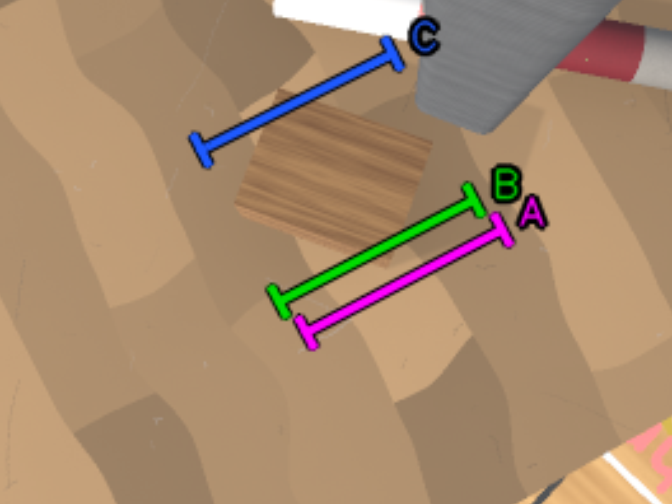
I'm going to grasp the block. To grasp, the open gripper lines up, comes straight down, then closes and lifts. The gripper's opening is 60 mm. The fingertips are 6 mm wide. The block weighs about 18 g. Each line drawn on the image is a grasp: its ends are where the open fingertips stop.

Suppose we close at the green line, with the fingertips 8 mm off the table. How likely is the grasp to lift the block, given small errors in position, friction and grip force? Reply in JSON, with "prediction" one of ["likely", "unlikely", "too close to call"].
{"prediction": "unlikely"}
